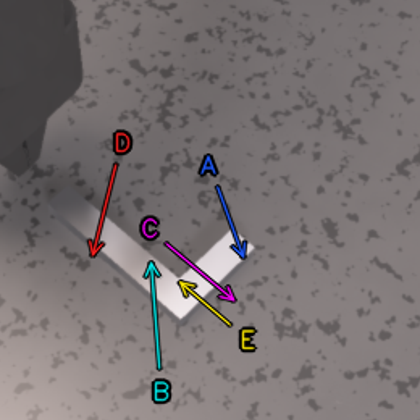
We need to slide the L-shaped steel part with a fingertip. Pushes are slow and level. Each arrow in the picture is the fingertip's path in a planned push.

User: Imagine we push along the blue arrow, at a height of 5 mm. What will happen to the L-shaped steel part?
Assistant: It slides, and turns clockwise by about 20° (seen from above).
